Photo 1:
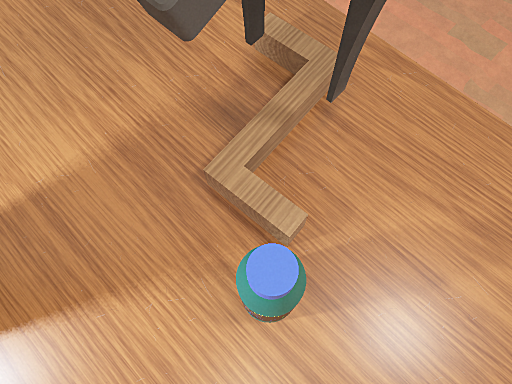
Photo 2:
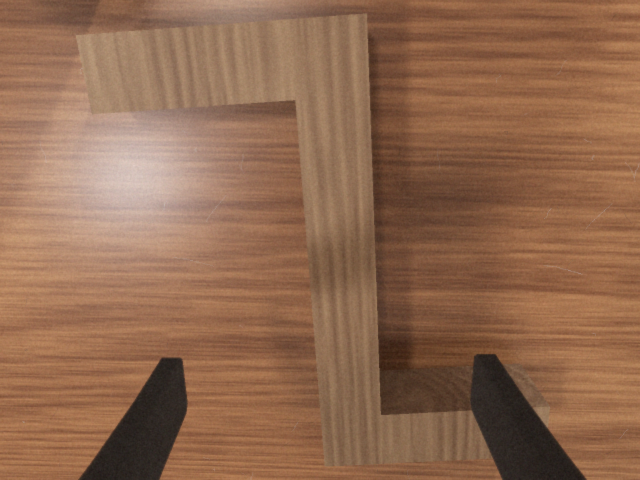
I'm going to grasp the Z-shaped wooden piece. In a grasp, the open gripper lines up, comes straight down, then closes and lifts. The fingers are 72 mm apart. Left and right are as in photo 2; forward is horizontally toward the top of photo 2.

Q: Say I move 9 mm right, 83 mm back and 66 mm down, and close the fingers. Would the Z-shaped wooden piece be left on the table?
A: Yes.
